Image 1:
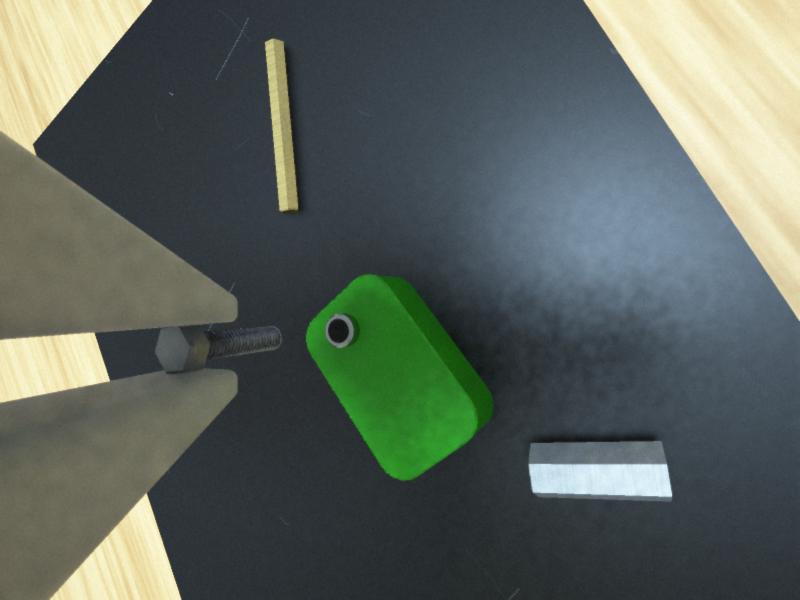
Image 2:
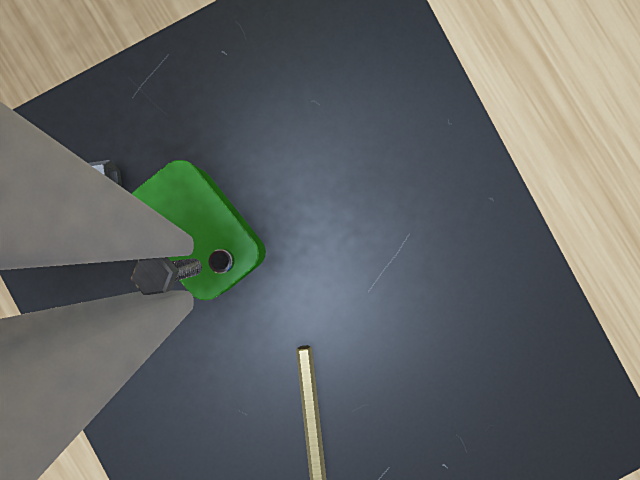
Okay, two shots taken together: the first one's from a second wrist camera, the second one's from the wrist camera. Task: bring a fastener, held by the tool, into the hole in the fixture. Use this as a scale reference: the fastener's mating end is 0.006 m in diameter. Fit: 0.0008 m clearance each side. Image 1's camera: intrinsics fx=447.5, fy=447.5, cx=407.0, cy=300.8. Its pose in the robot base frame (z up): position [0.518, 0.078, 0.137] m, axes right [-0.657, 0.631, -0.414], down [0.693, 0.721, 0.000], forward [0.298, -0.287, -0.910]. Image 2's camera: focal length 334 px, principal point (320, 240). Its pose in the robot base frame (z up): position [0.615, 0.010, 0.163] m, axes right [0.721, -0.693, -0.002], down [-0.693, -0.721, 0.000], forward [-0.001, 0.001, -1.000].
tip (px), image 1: (272, 338)
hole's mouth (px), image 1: (338, 330)
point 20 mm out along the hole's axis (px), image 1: (295, 335)
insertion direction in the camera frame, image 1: [0.41, 0.00, 0.91]
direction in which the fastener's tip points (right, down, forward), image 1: [0.41, 0.00, 0.91]
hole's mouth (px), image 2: (219, 261)
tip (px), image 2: (193, 267)
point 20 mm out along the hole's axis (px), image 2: (203, 265)
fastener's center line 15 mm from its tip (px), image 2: (173, 271)
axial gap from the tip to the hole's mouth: 29 mm
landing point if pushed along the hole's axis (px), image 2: (219, 261)
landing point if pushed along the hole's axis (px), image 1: (338, 330)
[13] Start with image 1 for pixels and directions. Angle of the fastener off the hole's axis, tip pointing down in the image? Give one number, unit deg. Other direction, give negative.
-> -0.1
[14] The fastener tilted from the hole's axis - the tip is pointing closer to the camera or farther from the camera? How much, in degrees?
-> 0.4° farther
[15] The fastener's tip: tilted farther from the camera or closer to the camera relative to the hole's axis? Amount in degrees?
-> 0.4° farther
